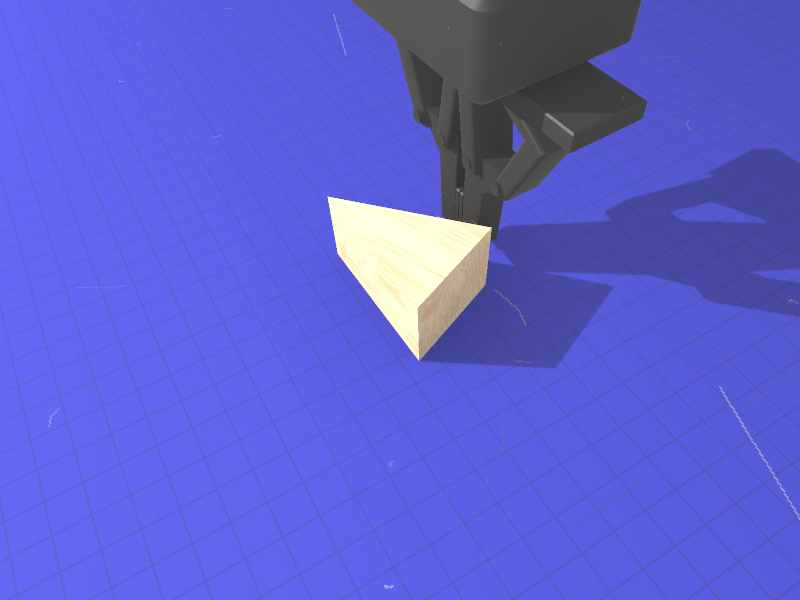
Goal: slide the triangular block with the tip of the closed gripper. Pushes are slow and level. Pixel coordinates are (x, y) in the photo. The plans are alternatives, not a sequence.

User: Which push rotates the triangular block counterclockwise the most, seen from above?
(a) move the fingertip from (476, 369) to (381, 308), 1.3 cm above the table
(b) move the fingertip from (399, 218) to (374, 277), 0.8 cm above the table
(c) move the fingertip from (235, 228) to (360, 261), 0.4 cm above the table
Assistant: (b)

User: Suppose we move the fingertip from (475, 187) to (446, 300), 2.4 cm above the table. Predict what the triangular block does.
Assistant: It slides, and turns clockwise by about 60° (seen from above).

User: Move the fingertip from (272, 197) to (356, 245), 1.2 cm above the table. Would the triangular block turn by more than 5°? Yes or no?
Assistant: No

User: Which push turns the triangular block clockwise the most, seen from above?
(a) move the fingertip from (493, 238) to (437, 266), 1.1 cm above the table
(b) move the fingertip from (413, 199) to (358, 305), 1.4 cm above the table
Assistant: (a)
